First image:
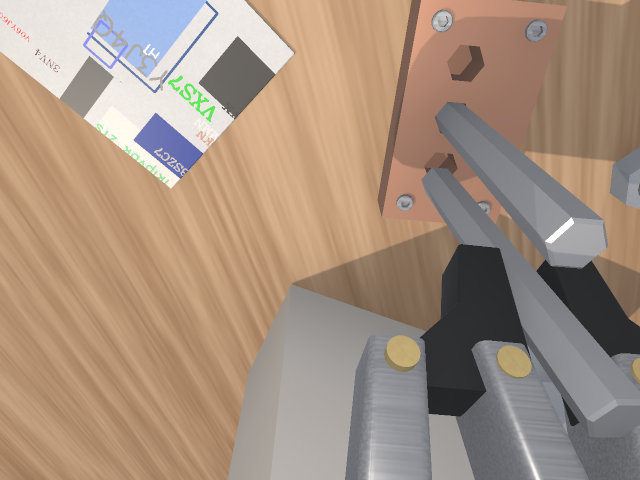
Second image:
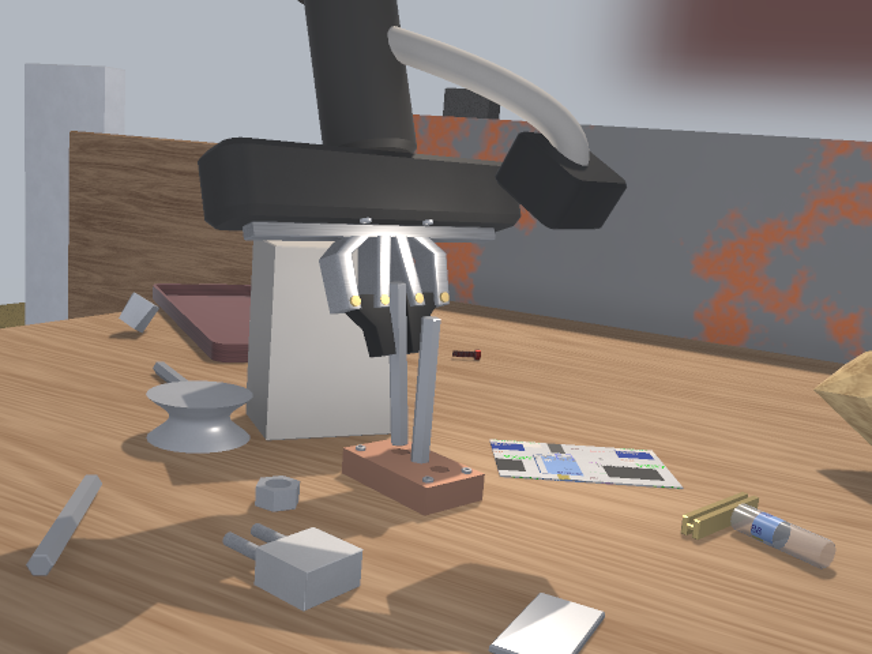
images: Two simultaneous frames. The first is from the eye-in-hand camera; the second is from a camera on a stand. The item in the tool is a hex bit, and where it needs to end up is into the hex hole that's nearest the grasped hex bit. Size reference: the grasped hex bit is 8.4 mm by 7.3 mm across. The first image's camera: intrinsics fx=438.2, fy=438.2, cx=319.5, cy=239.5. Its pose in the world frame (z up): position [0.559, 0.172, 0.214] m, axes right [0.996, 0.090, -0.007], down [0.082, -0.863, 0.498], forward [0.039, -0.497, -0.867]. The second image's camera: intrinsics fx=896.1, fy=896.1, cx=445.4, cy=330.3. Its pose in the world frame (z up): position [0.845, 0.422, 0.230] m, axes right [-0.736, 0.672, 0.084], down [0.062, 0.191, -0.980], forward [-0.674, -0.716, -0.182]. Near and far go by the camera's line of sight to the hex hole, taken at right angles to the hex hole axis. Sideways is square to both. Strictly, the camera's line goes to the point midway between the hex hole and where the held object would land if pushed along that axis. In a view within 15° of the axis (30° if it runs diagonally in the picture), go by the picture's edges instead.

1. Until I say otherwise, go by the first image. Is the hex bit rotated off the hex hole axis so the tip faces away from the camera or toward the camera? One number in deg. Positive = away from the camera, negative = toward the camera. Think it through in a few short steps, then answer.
If it were straight, the hex bit would be seen about 26° from end-on
It's seen about 31° from end-on
Its tail end leans 31 - 26 = 5° away from the camera, so its tip points toward the camera
So: -5
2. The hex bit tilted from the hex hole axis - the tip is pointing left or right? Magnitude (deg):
Left, 3°
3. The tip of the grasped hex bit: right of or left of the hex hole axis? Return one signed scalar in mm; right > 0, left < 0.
-2.8
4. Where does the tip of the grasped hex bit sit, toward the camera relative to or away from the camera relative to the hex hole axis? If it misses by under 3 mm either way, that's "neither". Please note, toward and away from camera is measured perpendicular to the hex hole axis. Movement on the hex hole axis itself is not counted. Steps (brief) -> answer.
The first image: tip at (435, 180), hex hole at (440, 167)
The second image: tip at (399, 443), hex hole at (400, 451)
Let g be the gap along the axis, d the offset away from the first image's camera, and s the offset to the right in the first image
s ≈ -2.8 mm
In the first image it looks 2.1 mm out along the axis: 0.42 g + 0.91 d + 0.02 s = 2.1
In the second image it looks 3.5 mm out along the axis: 0.95 g + 0.04 d - 0.31 s = 3.5
Solving: g = 2.7 mm, d = 1.1 mm
So: neither
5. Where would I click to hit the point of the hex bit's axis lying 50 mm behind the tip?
(528, 301)
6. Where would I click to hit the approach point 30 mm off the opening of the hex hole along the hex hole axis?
(474, 218)
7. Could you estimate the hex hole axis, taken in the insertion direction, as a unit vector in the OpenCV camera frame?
[0.01, -0.50, 0.87]
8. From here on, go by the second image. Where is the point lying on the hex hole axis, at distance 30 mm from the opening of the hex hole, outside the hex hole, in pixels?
(405, 386)
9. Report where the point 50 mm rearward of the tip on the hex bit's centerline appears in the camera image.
(397, 335)
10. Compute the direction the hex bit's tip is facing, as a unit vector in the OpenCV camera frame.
[0.00, 0.97, 0.23]
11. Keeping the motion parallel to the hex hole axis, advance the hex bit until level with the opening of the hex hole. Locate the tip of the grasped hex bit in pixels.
(399, 449)
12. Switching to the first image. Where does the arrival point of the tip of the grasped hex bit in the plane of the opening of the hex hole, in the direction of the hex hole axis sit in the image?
(433, 176)
